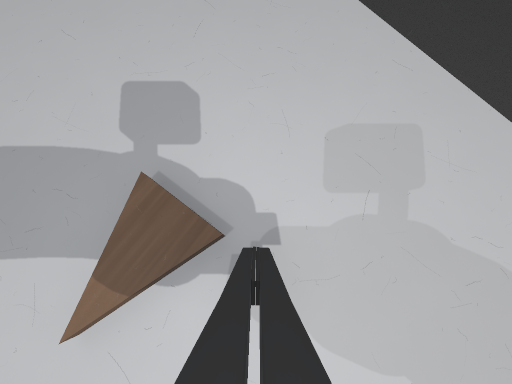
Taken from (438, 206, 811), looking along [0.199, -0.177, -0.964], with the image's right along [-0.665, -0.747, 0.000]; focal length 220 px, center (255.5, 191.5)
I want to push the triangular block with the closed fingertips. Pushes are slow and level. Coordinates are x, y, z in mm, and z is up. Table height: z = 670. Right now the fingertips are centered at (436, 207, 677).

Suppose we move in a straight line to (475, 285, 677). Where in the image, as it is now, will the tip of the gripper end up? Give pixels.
(104, 299)

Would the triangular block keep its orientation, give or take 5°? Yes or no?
No
